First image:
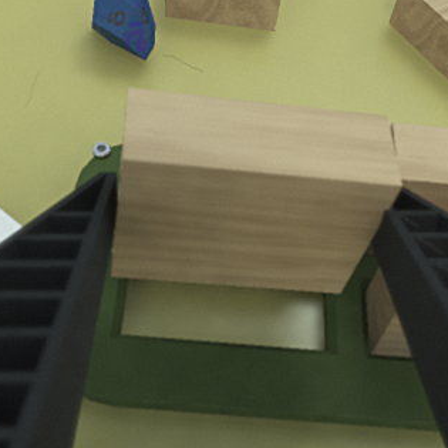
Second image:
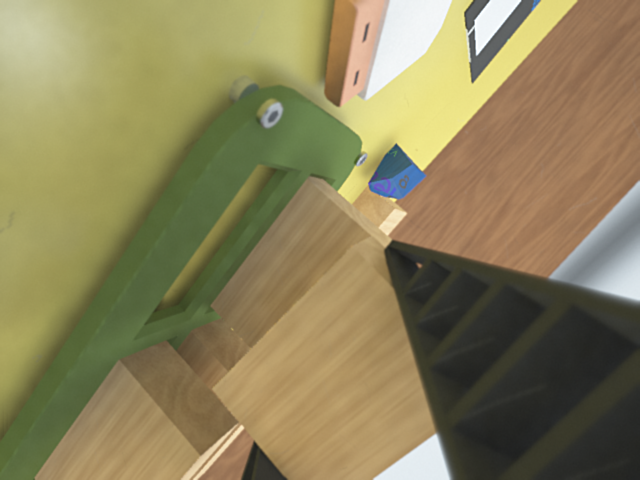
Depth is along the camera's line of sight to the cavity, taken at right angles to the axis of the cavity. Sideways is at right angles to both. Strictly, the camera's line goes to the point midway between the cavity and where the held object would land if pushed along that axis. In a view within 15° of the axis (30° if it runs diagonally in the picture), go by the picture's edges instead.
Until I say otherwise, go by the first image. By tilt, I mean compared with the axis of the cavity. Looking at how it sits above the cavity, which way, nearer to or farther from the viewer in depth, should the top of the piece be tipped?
Toward the viewer
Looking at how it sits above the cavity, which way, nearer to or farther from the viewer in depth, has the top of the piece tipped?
Away from the viewer
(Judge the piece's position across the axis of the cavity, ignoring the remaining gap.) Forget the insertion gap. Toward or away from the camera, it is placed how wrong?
Too far away from the camera
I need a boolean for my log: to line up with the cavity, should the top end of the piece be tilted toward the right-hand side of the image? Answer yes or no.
no
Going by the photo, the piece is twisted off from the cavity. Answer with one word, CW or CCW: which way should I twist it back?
CW
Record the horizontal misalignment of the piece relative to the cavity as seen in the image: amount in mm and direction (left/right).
2.1 mm left
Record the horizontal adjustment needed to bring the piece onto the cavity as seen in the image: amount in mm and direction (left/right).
2.1 mm right
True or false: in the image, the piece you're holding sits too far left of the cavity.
True
